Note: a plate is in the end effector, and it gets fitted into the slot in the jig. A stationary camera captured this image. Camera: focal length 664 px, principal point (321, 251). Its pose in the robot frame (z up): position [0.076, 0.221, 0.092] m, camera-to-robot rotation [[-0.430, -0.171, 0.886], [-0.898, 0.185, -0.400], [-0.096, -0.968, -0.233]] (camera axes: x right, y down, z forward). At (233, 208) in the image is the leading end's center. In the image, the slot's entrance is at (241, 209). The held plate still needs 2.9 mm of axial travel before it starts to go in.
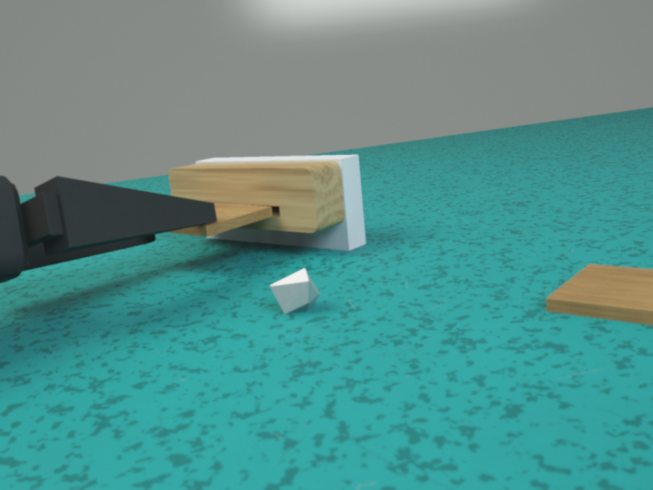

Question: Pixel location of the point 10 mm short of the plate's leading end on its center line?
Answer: (221, 212)

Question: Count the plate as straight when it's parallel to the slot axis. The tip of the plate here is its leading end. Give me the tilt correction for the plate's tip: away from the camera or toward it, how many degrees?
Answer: Toward the camera, 2°

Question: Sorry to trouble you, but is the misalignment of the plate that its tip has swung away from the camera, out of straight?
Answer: Yes

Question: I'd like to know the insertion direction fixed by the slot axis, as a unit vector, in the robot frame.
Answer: [0.44, -0.90, 0.00]

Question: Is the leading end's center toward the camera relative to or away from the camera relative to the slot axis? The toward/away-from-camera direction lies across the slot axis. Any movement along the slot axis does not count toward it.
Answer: Away

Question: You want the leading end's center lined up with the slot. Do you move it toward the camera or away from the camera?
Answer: Toward

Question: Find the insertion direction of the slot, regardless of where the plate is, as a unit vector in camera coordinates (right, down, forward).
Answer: [0.62, -0.24, 0.75]

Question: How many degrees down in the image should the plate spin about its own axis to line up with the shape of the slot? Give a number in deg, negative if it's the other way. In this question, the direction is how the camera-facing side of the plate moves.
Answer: -1

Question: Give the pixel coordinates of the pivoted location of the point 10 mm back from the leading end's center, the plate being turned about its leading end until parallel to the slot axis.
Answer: (221, 212)

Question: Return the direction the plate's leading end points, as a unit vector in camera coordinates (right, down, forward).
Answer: [0.59, -0.24, 0.77]

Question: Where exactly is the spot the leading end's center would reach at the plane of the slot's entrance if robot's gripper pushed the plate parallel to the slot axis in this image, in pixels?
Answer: (236, 207)

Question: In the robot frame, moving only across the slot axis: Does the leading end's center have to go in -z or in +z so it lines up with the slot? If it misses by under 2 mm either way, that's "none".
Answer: none

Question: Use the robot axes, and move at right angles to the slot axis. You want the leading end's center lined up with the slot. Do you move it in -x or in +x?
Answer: -x

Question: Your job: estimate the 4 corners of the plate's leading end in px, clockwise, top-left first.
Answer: (197, 201), (271, 206), (272, 216), (198, 210)

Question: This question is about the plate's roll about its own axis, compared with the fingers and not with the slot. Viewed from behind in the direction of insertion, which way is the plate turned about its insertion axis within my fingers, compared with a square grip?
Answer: Clockwise

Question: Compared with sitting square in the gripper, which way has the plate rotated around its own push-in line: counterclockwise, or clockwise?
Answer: It has rotated clockwise, by 16 degrees.

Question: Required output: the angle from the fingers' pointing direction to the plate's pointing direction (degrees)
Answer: 10°
